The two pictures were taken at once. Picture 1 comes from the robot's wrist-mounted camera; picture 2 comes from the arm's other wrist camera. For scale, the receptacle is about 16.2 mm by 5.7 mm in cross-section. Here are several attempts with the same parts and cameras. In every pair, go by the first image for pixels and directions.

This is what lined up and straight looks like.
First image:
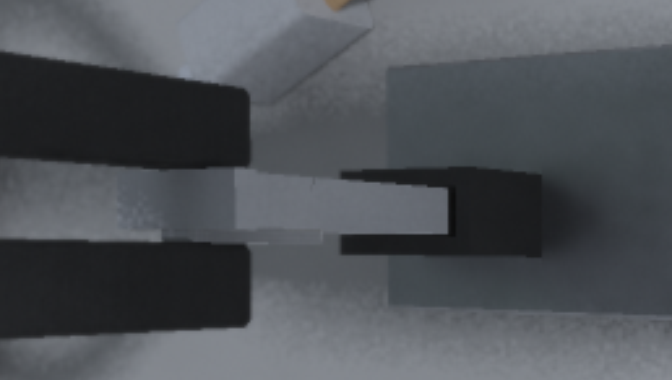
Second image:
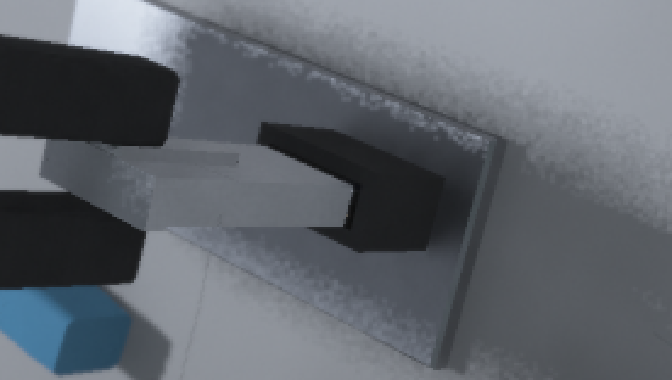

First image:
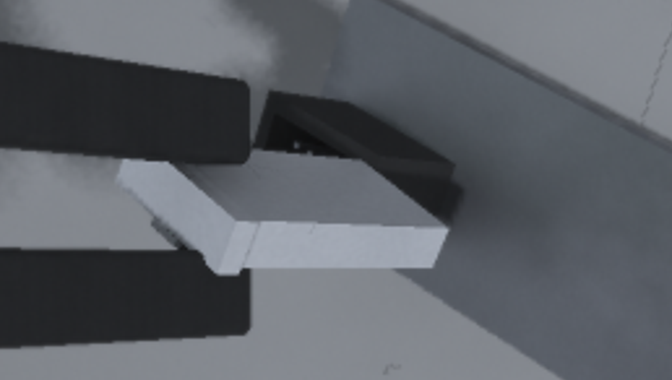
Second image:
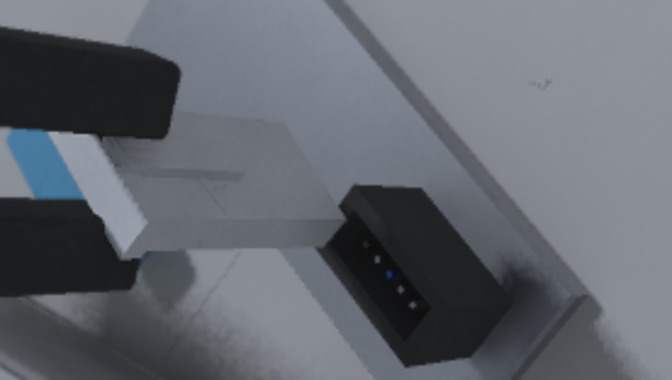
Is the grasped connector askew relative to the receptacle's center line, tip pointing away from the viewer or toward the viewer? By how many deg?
0°

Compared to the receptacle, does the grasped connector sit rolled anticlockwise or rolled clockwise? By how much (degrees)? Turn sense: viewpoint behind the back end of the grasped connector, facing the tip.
clockwise, 6°

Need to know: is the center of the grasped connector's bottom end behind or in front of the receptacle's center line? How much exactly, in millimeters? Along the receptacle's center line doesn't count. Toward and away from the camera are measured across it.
in front, 14.8 mm

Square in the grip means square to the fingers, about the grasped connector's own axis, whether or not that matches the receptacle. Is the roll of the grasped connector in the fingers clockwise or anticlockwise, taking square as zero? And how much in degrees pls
clockwise, 30°
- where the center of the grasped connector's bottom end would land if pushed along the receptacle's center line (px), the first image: (400, 213)

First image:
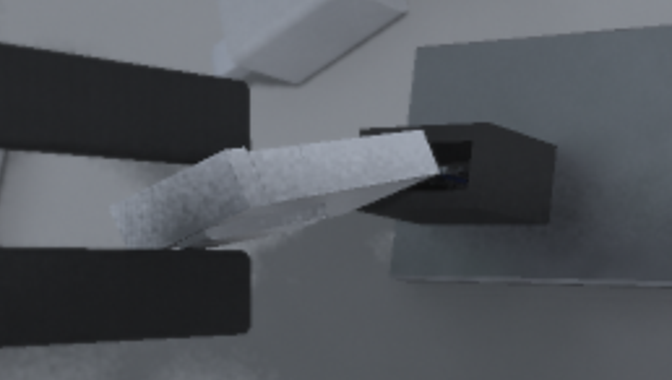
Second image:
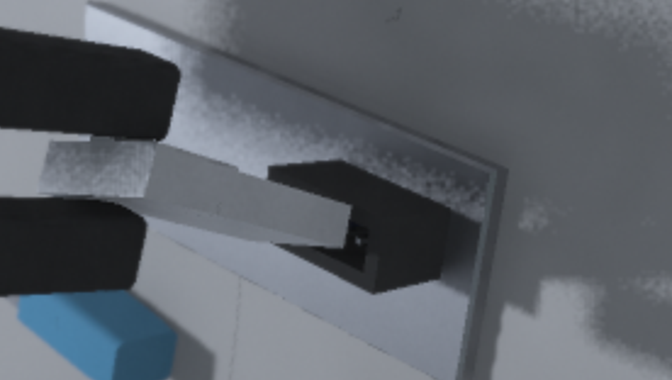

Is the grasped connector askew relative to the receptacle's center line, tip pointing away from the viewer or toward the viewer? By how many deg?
away, 9°

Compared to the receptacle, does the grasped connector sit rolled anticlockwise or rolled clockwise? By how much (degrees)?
anticlockwise, 17°

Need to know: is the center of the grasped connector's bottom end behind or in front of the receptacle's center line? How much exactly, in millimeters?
behind, 0.7 mm

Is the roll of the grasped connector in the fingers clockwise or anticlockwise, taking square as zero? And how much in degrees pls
anticlockwise, 17°
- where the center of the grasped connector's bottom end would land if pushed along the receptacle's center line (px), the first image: (409, 179)

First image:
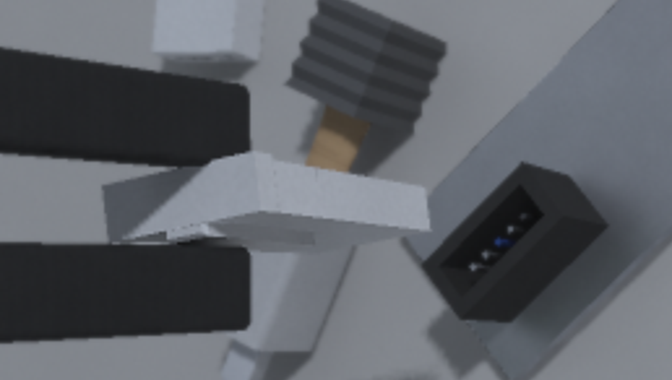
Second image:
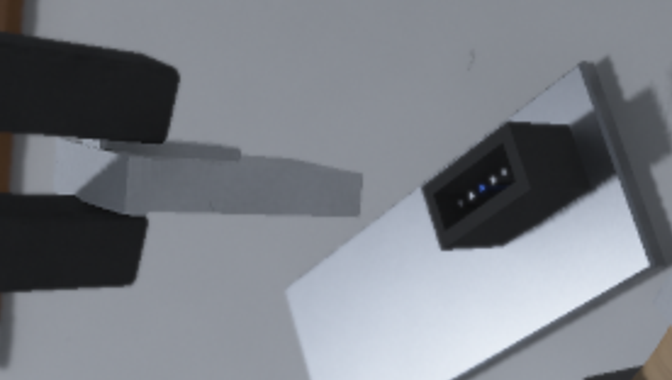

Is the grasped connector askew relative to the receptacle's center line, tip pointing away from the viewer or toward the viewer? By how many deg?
away, 3°

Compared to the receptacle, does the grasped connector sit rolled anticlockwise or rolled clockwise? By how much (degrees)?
clockwise, 33°

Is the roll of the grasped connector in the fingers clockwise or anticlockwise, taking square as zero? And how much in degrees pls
anticlockwise, 10°
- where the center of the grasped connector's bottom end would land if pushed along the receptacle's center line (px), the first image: (490, 242)
